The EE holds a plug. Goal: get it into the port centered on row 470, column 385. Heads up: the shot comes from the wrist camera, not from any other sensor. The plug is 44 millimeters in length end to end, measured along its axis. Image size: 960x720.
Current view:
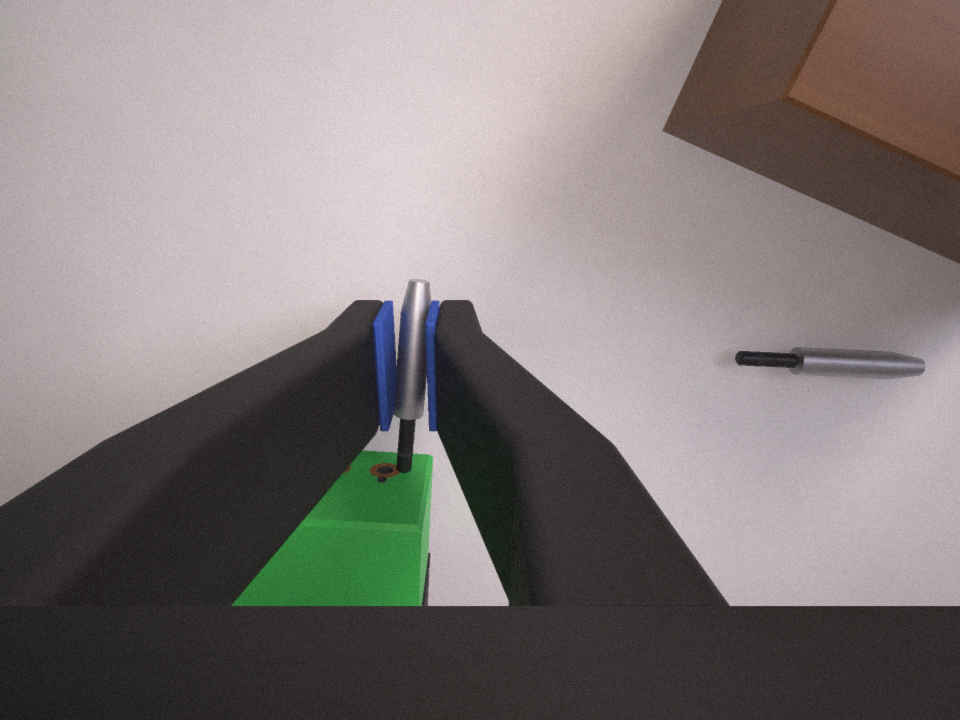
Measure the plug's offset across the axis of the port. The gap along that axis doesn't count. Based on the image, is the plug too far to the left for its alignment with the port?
No
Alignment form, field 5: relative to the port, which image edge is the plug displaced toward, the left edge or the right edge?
Right edge
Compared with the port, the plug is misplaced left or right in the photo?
Right
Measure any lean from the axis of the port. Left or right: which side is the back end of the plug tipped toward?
Right
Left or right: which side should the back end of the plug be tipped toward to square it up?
Left
